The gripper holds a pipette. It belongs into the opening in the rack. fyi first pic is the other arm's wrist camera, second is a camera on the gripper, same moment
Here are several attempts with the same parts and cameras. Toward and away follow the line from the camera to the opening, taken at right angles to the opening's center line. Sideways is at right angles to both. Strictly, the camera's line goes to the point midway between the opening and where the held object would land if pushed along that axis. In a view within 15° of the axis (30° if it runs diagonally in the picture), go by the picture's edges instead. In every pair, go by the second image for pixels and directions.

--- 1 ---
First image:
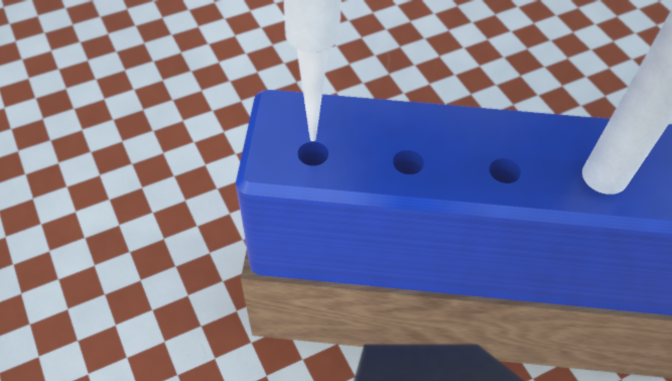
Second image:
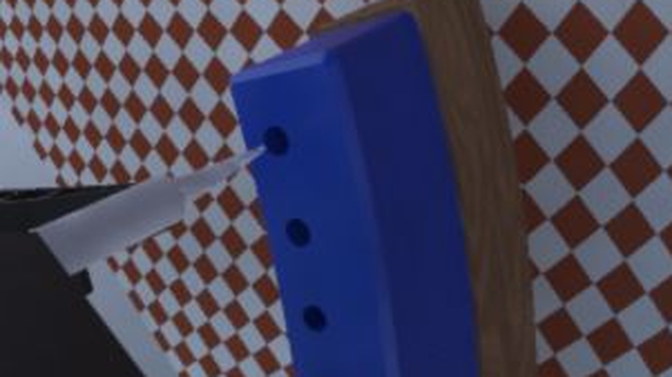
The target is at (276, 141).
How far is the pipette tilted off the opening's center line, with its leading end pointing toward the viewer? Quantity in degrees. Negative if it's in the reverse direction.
0.0

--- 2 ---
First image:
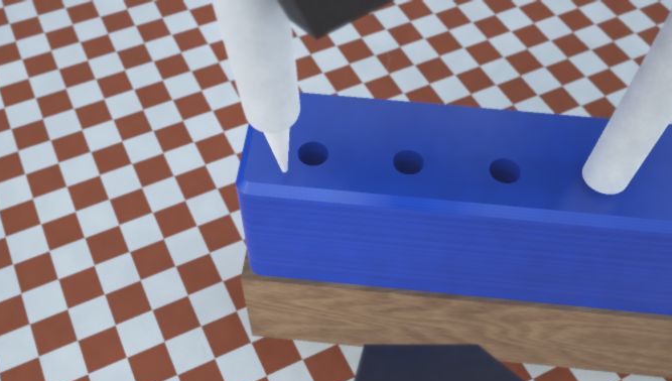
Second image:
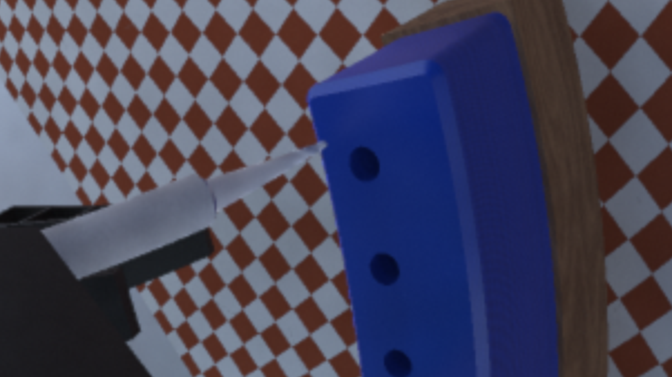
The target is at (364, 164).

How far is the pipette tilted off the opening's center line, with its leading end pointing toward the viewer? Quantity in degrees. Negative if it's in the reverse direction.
+15.3

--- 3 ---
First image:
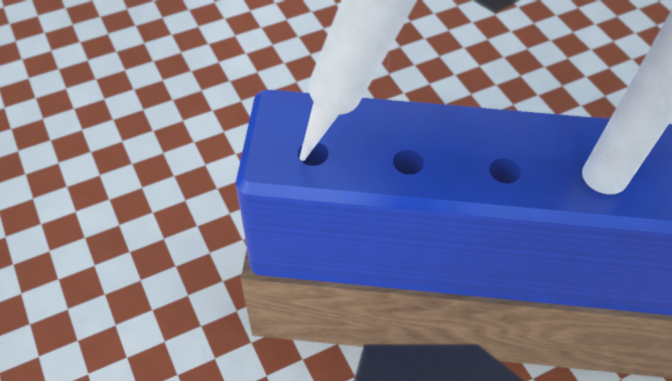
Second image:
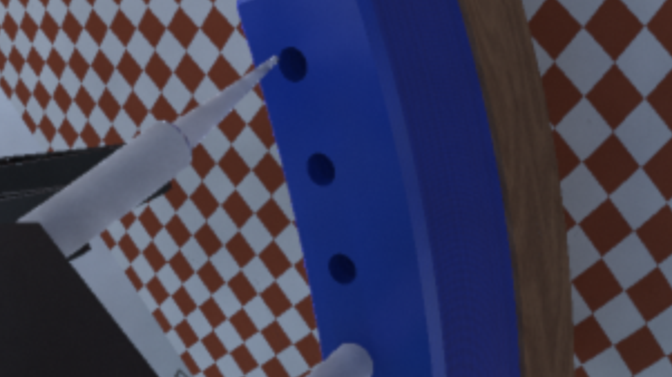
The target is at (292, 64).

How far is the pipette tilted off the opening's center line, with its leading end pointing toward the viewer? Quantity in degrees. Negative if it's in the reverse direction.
+14.0
